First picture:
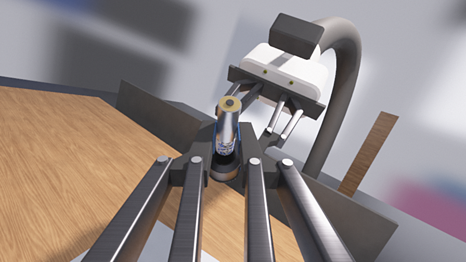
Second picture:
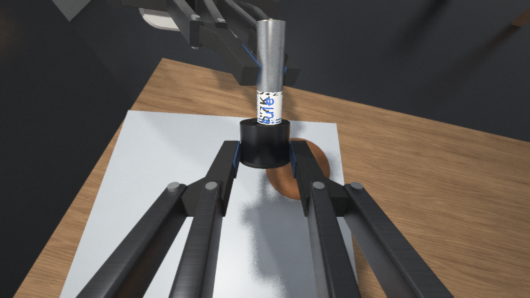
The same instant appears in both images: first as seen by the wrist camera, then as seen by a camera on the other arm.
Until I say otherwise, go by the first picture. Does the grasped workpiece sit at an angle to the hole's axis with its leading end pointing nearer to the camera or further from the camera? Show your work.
Leading end at (224, 147)
50 mm back along its center line: (229, 103)
If it were straight, that would be at (224, 110)
The difference has a component of 8.2 px further from the camera
At about 1.36 px/mm, that's 8.2 / 1.36 = 6.0 mm
Its tail end leans asin(6.0 / 50) = 7° that way, so its leading end points nearer to the camera
Answer: Nearer

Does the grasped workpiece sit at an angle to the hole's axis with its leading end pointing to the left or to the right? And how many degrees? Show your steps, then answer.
Leading end at (224, 147)
50 mm back along its center line: (229, 103)
If it were straight, that would be at (224, 110)
The difference has a component of 4.9 px to the right
At about 1.7 px/mm, that's 4.9 / 1.7 = 2.9 mm
Its tail end leans asin(2.9 / 50) = 3° that way, so its leading end points to the left
Answer: 3 degrees left

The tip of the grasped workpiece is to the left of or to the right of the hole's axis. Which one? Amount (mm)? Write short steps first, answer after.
Leading end at (224, 147), hole at (223, 154)
Gap along the axis ≈ 1.0 mm
Pushed straight in, it lands at (224, 148)
Its miss has a component of 0.4 px to the right
Scale that way ≈ 1.23 px/mm
Offset = 0.4 / 1.23 = 0.3 mm
Answer: 0.3 mm right

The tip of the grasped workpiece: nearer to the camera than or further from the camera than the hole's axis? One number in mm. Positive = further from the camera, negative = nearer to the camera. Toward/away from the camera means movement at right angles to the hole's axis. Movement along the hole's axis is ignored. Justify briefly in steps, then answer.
The first picture: leading end at (224, 147), hole at (223, 154)
The second picture: leading end at (269, 121), hole at (264, 121)
Let g be the gap along the axis, d the offset away from the first picture's camera, and s the offset to the right in the first picture
s ≈ 0.3 mm
In the first picture it looks 5.6 mm out along the axis: 0.39 g + 0.92 d = 5.6
In the second picture it looks 0.1 mm out along the axis: 0.98 g - 0.15 d - 0.09 s = 0.1
Solving: g = 1.0 mm, d = 5.7 mm
Answer: 5.7

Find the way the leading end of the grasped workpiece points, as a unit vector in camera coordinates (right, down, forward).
[-0.10, 0.60, 0.79]

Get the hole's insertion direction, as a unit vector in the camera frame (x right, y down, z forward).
[-0.05, 0.50, 0.86]

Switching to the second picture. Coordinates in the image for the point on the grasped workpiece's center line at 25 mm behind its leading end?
(270, 76)

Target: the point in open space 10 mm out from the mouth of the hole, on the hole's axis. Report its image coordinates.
(264, 104)

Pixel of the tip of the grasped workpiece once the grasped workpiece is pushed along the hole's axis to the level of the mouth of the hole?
(269, 123)

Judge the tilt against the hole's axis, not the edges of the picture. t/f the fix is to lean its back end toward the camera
false

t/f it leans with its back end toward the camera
true
